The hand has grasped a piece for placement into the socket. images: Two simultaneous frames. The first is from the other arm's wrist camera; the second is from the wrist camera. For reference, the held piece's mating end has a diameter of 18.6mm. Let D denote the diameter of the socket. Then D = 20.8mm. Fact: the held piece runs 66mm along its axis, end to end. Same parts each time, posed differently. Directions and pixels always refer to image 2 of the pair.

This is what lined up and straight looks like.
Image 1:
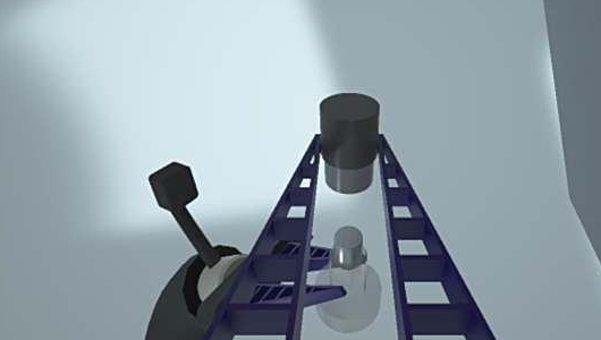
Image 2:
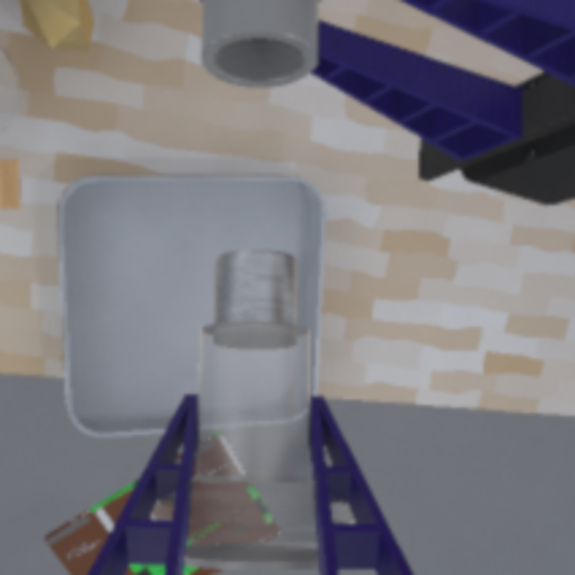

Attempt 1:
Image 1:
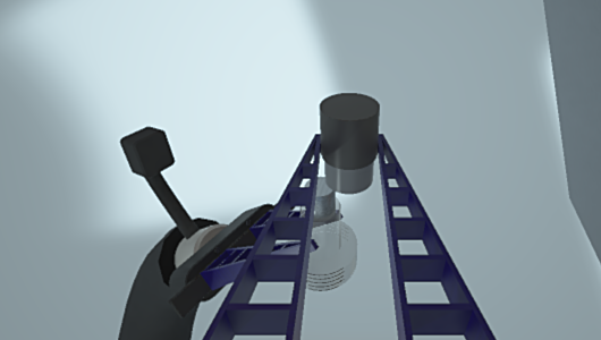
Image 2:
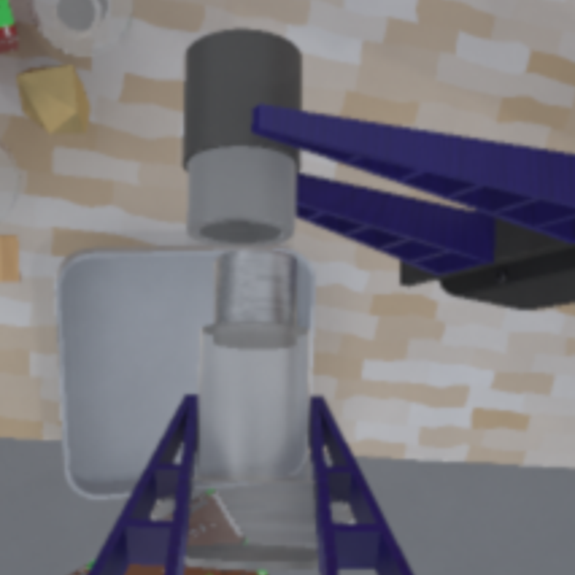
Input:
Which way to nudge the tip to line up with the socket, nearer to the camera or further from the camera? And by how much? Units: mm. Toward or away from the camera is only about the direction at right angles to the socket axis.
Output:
further, 17.8 mm
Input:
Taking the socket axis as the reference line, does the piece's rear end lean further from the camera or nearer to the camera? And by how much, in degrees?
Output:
0.0 deg
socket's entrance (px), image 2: (240, 234)
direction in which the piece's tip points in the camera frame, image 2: [0.02, -0.99, 0.11]

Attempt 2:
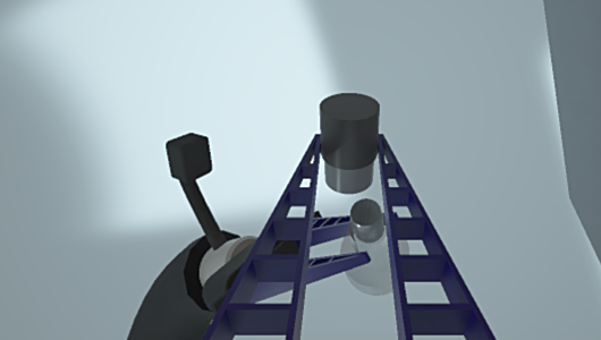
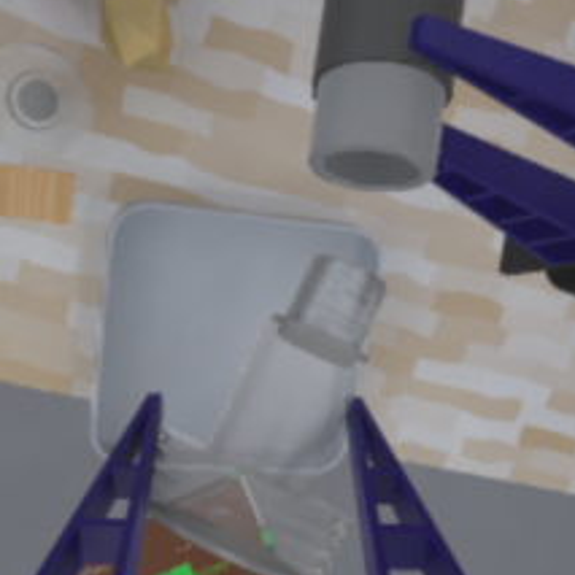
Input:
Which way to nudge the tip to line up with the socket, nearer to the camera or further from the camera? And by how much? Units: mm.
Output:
nearer, 11.1 mm
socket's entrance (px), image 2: (369, 170)
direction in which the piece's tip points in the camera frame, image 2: [0.43, -0.90, 0.06]

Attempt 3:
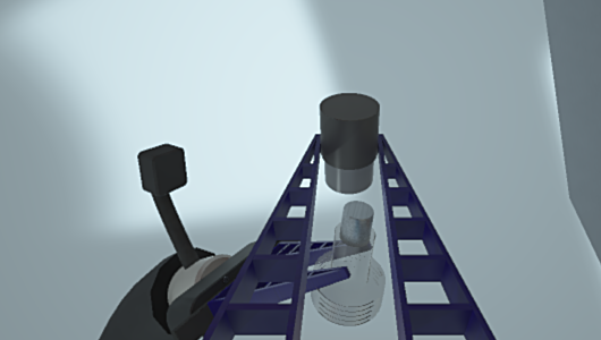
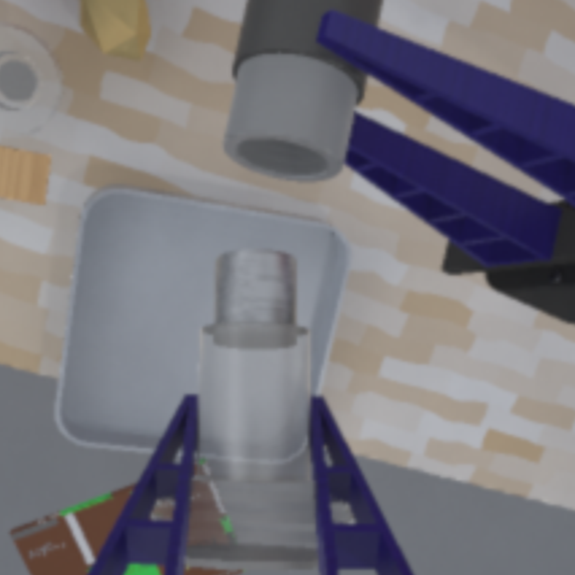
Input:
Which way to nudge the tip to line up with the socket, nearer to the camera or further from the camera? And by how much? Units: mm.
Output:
nearer, 6.1 mm
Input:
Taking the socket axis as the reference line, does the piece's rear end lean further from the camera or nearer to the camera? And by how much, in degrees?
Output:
nearer, 1.1 deg
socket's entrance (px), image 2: (281, 159)
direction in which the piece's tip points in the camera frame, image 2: [0.02, -0.99, 0.11]

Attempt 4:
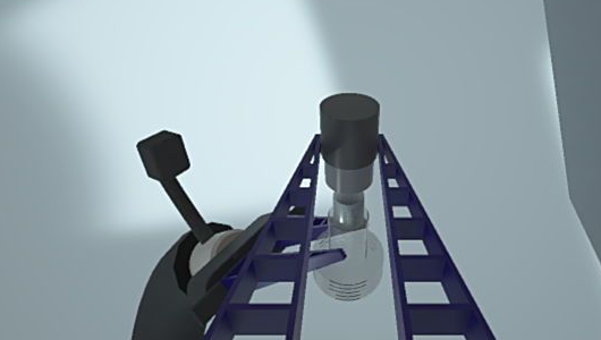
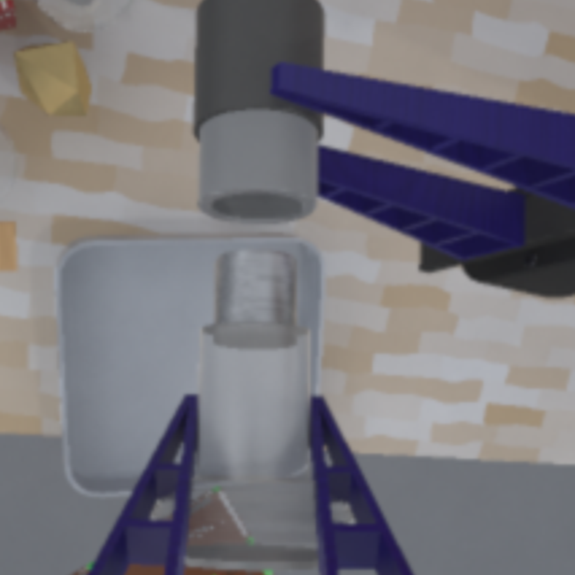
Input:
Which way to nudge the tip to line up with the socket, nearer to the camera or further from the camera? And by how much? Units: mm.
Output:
0.0 mm
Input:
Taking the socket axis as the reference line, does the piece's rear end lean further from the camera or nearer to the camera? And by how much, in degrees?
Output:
nearer, 0.2 deg
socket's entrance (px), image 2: (257, 208)
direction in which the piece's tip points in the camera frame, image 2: [0.02, -0.99, 0.11]
